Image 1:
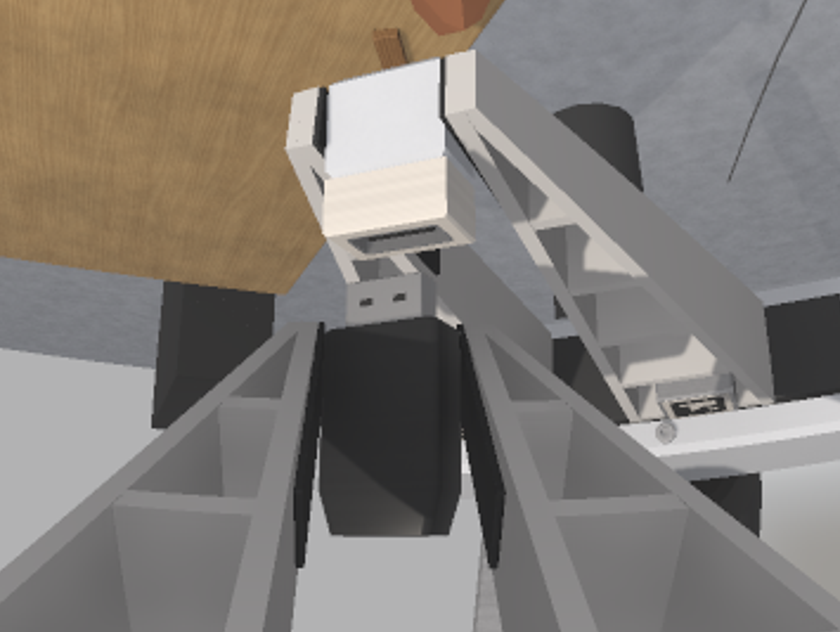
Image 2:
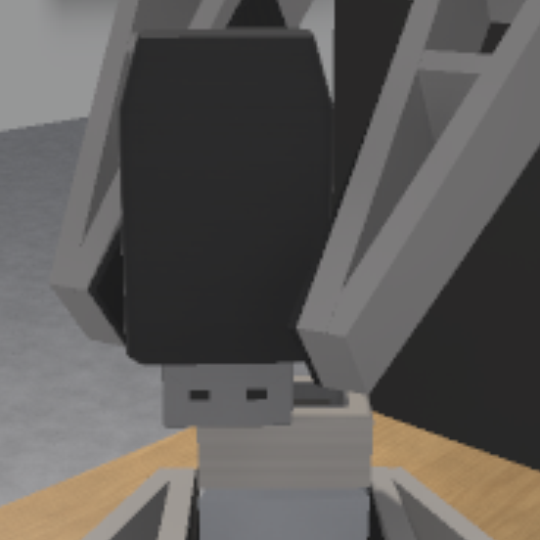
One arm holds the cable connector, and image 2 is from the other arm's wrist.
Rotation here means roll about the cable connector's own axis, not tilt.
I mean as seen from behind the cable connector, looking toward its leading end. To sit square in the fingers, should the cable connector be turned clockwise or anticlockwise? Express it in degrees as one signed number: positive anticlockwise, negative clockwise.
-29
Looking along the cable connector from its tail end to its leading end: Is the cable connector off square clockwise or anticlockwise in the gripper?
Anticlockwise
